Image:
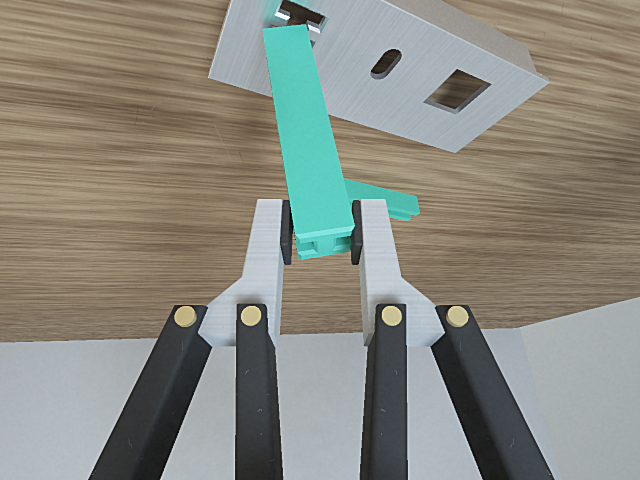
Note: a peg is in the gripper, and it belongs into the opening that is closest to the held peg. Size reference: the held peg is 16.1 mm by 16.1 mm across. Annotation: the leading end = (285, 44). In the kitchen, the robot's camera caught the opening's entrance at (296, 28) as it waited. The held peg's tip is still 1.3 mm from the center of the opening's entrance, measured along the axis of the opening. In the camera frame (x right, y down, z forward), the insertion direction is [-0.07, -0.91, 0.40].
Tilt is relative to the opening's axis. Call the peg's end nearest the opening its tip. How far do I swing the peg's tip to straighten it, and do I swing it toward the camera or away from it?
3°, toward the camera

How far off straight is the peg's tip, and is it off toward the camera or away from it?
3°, away from the camera

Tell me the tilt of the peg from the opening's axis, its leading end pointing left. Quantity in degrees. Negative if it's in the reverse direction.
6

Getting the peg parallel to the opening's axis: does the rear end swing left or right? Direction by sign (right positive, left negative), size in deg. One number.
-6

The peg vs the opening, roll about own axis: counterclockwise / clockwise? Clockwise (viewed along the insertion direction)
Counterclockwise

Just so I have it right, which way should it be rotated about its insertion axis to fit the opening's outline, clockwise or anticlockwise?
Clockwise

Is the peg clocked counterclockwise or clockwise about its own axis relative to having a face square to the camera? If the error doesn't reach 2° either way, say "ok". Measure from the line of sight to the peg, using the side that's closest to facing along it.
Clockwise

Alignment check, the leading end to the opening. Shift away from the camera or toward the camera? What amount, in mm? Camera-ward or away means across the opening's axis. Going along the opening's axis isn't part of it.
Toward, 6 mm

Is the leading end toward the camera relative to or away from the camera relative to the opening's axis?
Away

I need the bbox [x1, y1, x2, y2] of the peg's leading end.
[266, 25, 304, 61]

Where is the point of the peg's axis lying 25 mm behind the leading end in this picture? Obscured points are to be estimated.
(294, 90)

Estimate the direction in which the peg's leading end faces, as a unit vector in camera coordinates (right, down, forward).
[-0.17, -0.88, 0.45]

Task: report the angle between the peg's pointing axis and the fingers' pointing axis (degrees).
10°

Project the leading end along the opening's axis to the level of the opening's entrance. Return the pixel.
(285, 42)

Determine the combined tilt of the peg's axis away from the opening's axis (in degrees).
7°
